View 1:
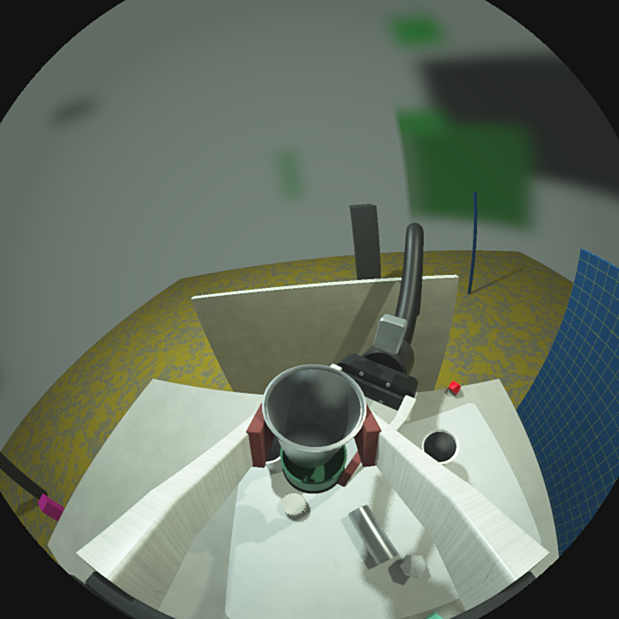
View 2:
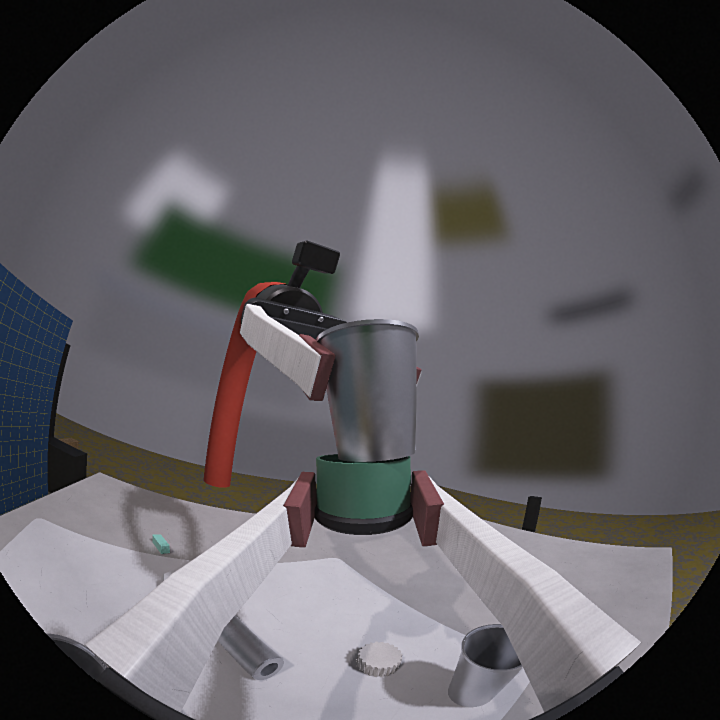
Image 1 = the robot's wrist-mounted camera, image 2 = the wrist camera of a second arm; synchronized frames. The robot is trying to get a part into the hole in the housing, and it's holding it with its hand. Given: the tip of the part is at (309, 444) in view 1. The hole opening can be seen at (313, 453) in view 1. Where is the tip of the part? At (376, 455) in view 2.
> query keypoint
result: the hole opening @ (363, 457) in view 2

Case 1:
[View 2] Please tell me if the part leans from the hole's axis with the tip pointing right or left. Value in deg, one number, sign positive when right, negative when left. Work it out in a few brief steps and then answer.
Tip at (376, 455)
50 mm back along its center line: (369, 356)
If it were straight, that would be at (374, 356)
The difference has a component of 5.9 px left
At about 1.94 px/mm, that's 5.9 / 1.94 = 3.0 mm
Its rear end leans asin(3.0 / 50) = 3° that way, so its tip points right
Answer: 3

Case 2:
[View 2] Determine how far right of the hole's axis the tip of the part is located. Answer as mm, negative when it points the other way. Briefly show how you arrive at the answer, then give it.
Tip at (376, 455), hole at (363, 457)
Gap along the axis ≈ 1.4 mm
Pushed straight in, it lands at (376, 458)
Its miss has a component of 13.5 px right
Scale that way ≈ 2.02 px/mm
Offset = 13.5 / 2.02 = 6.7 mm
Answer: 6.7

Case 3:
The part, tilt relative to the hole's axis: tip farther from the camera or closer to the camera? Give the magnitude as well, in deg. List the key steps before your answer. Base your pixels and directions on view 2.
Tip at (376, 455)
50 mm back along its center line: (369, 356)
If it were straight, that would be at (374, 356)
The difference has a component of 0.6 px closer to the camera
At about 0.53 px/mm, that's 0.6 / 0.53 = 1.1 mm
Its rear end leans asin(1.1 / 50) = 1° that way, so its tip points farther from the camera
Answer: 1° farther

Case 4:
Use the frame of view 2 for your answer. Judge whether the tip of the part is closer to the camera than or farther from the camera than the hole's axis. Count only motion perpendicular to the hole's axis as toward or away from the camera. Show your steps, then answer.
View 2: tip at (376, 455), hole at (363, 457)
View 1: tip at (309, 444), hole at (313, 453)
Let g be the gap along the axis, d the offset away from view 2's camera, and s the offset to the right in view 2
s ≈ 6.7 mm
In view 2 it looks 0.9 mm out along the axis: 0.99 g + 0.11 d = 0.9
In view 1 it looks 7.3 mm out along the axis: 0.35 g - 0.75 d + 0.56 s = 7.3
Solving: g = 1.4 mm, d = -4.1 mm
Answer: Closer

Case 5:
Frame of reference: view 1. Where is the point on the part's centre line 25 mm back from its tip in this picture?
(311, 430)

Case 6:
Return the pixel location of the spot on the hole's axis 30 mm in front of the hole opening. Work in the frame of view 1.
(313, 437)

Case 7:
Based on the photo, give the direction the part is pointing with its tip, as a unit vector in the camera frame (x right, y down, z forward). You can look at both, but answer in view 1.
[-0.03, 0.84, 0.55]

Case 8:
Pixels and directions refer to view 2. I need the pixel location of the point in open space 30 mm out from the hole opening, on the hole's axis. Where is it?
(362, 399)

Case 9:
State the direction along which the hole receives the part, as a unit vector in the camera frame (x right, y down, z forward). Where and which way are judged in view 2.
[0.01, 0.96, -0.27]

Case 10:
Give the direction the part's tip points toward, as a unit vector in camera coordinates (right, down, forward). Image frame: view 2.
[0.07, 0.97, -0.25]

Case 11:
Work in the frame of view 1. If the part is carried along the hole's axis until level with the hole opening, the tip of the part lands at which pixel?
(309, 445)
